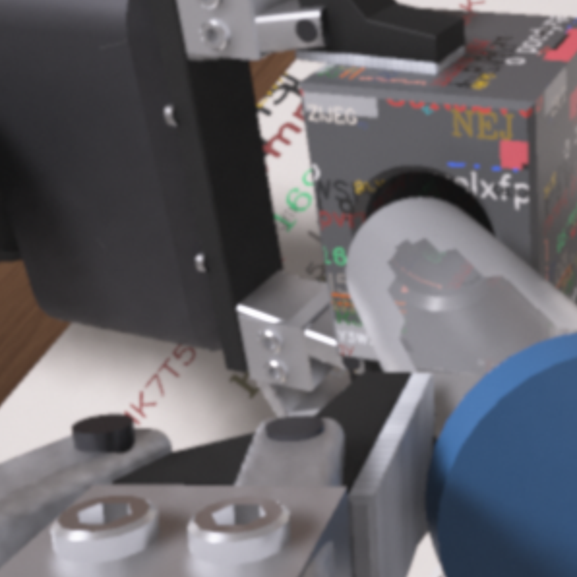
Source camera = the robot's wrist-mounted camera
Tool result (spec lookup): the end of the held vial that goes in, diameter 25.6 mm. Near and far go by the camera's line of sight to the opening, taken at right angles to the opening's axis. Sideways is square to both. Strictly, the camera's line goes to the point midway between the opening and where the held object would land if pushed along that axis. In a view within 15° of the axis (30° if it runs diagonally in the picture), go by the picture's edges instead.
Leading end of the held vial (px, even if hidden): [418, 268]
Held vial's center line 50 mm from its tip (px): [483, 352]
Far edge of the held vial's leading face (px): [386, 324]
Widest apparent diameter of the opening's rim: 142 px
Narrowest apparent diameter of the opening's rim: 115 px
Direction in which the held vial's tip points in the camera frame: [-0.30, -0.25, 0.92]
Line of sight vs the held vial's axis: 16 degrees
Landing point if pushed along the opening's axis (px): [448, 231]
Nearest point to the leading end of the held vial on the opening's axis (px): [395, 278]
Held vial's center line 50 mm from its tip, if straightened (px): [283, 438]
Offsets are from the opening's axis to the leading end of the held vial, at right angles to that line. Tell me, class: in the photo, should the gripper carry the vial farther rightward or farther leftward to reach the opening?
It should carry it farther leftward.
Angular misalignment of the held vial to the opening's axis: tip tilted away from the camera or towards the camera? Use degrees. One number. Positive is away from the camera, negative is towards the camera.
32
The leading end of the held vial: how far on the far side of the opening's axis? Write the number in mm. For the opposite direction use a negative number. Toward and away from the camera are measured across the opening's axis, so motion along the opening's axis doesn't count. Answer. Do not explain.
-4.8
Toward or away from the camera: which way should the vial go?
Away from the camera
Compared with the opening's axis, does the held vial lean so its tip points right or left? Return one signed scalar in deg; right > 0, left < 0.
-15
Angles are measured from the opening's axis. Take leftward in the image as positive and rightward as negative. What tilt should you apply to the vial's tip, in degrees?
-15°
